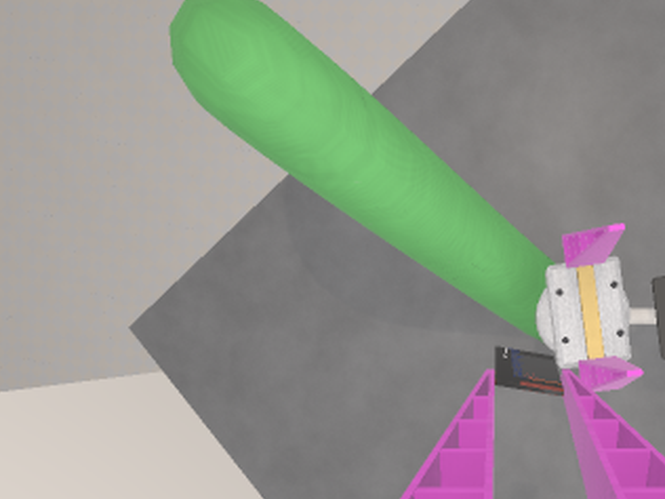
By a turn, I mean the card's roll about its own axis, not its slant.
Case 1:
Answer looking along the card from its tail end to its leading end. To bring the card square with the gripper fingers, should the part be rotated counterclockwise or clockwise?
Counterclockwise
